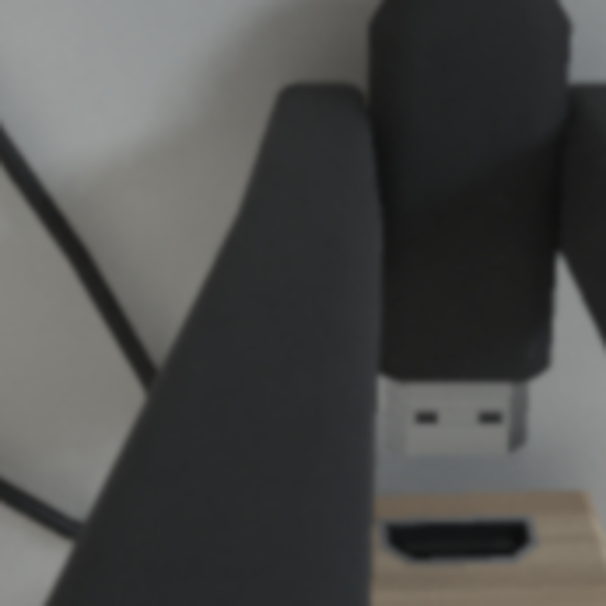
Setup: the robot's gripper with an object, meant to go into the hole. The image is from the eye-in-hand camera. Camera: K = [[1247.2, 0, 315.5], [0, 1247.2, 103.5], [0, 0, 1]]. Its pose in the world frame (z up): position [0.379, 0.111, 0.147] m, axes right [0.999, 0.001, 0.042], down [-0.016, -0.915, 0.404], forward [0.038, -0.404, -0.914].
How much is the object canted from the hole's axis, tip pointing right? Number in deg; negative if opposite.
1
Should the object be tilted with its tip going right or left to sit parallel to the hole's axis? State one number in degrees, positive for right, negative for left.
-1
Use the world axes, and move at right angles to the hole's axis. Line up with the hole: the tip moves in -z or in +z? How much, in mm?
0 mm
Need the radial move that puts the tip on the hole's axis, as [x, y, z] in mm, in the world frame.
[1.1, 0.0, 0.0]
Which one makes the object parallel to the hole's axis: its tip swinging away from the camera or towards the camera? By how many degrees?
away, 7 degrees
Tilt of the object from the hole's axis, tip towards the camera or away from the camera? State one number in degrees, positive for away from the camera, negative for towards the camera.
-7
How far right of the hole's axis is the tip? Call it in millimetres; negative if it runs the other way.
-1
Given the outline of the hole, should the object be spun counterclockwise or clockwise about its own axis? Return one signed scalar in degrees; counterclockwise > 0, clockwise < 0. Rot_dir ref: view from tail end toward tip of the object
2
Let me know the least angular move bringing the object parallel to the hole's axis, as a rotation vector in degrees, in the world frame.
[7, 0, 0]
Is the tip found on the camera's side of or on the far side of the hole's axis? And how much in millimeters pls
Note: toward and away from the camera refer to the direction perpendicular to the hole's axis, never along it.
0 mm
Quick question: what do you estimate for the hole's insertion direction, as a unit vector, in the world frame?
[0.00, -1.00, 0.00]
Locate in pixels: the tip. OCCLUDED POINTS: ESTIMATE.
(454, 444)
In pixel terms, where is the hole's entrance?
(459, 540)
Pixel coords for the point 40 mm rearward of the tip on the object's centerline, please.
(469, 51)
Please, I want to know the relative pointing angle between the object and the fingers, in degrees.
90 degrees
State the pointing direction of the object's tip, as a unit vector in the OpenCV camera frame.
[0.00, 0.96, 0.29]
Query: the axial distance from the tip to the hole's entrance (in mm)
12 mm
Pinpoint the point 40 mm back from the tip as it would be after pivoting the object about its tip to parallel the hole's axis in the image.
(475, 69)
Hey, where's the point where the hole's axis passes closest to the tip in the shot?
(465, 444)
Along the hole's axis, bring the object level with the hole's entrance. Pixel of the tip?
(448, 540)
